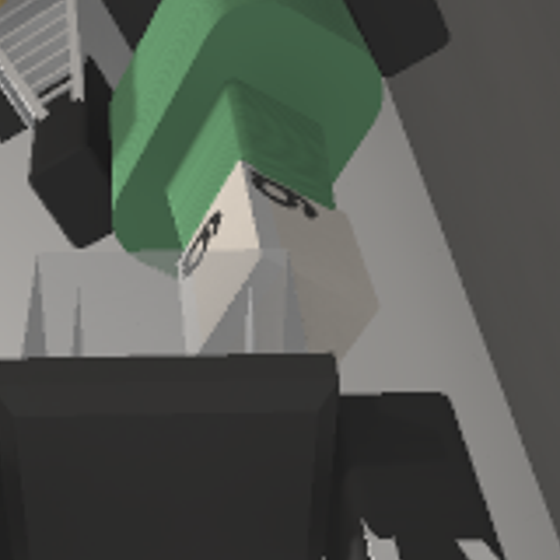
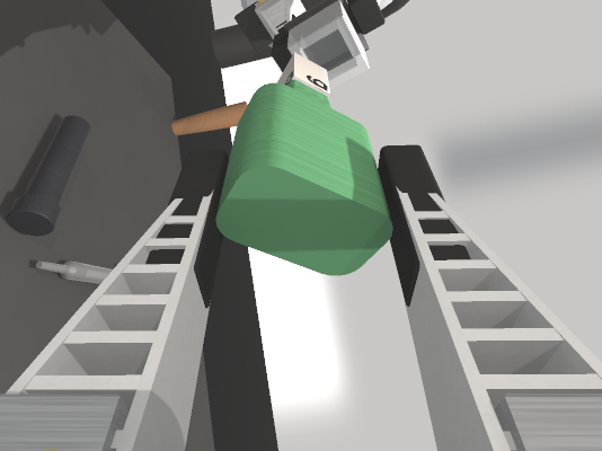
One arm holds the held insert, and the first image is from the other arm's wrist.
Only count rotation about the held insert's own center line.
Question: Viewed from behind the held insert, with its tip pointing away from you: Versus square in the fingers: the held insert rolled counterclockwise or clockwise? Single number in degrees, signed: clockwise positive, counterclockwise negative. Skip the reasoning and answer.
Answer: 31.0
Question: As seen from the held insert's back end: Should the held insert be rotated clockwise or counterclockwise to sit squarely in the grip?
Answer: counterclockwise
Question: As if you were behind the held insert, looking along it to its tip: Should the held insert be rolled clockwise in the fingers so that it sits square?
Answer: no
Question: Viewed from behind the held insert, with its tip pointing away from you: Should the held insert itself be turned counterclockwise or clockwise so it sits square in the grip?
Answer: counterclockwise
